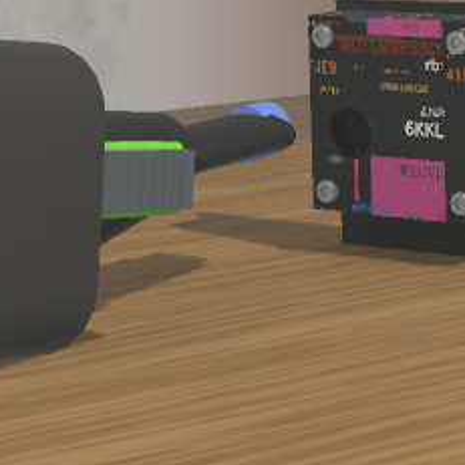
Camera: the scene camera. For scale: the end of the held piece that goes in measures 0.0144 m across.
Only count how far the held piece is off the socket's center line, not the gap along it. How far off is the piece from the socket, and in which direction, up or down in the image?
6 mm up
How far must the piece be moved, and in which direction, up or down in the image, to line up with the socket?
6 mm down
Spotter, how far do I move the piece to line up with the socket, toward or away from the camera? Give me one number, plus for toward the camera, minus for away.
+5 mm
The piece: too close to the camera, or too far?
Too far
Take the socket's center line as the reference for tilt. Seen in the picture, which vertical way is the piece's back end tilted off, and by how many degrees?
Down, 2°
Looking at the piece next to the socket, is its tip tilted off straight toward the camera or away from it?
Its tip is tilted off away from the camera.
